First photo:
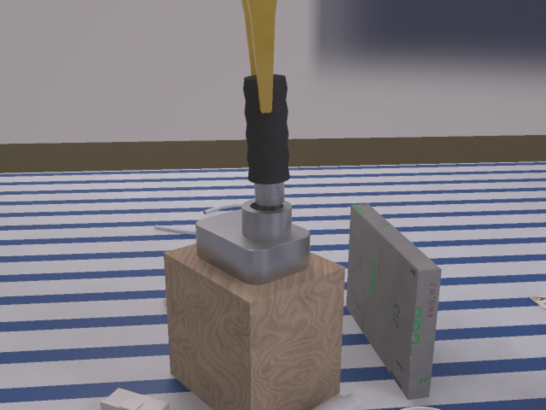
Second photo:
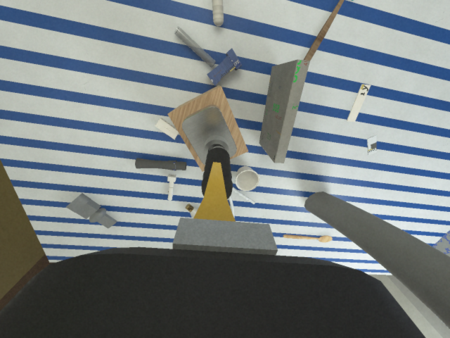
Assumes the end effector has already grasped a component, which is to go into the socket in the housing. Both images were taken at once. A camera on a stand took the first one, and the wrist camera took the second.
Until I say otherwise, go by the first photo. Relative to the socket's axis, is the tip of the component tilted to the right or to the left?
Right
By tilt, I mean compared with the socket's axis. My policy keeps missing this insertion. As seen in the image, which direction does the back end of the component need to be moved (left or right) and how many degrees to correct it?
Right, 2 degrees
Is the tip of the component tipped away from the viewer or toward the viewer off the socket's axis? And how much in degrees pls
Away, 1°
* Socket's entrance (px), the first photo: [266, 205]
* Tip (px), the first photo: [269, 201]
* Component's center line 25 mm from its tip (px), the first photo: [268, 161]
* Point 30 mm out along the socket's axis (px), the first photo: [266, 157]
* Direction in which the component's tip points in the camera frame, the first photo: [0.03, 0.94, 0.34]
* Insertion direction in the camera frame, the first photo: [-0.01, 0.95, 0.31]
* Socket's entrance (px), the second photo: [216, 152]
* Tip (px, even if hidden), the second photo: [218, 153]
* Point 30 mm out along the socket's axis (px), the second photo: [217, 163]
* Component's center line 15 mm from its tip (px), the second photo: [218, 158]
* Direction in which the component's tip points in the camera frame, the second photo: [-0.02, -0.47, 0.88]
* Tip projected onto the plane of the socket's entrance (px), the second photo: [218, 152]
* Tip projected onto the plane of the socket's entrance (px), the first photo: [269, 205]
